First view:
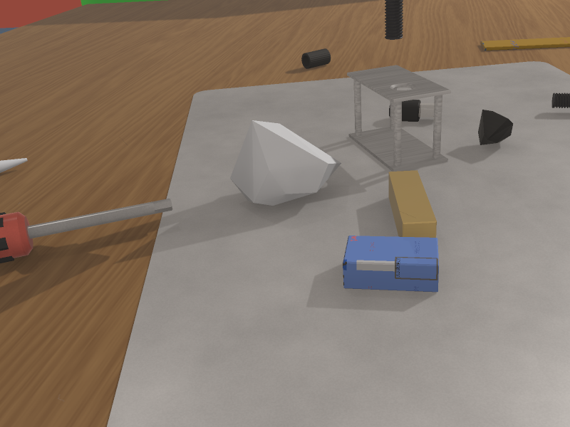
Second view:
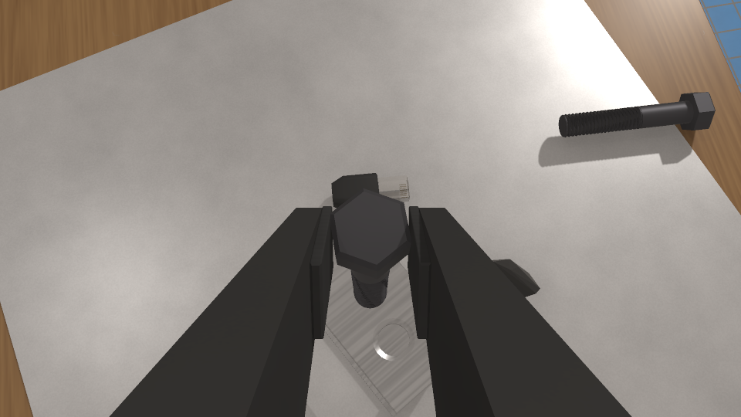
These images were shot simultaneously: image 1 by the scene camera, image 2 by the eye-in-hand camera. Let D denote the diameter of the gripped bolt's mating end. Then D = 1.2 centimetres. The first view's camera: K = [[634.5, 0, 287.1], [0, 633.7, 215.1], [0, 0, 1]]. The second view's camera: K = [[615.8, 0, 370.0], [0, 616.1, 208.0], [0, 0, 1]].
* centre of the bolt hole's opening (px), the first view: [403, 86]
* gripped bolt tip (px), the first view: [393, 37]
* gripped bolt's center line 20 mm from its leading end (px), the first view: [393, 6]
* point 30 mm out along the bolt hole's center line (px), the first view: [403, 39]
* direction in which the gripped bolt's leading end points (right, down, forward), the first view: [0.07, 0.89, 0.45]
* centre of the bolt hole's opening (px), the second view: [393, 339]
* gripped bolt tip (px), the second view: [370, 292]
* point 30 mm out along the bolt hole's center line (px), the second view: [396, 327]
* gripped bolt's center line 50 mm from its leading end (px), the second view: [370, 255]
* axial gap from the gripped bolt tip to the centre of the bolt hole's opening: 29 mm
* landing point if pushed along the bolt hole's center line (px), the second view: [370, 307]
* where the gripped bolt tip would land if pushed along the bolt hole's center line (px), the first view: [393, 81]
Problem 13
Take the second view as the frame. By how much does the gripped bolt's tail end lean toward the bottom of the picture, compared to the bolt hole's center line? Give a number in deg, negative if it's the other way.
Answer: 0
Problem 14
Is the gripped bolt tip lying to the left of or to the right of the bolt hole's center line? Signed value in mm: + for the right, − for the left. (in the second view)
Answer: -9
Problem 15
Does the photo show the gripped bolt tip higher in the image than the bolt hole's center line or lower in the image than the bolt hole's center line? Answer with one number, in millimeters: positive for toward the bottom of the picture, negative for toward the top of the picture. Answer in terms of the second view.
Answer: -13
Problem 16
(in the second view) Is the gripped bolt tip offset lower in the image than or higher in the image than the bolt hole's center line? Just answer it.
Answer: higher
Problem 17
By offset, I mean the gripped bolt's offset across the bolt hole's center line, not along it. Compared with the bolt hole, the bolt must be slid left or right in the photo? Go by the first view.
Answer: Right
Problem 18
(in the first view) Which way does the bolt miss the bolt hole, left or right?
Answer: left
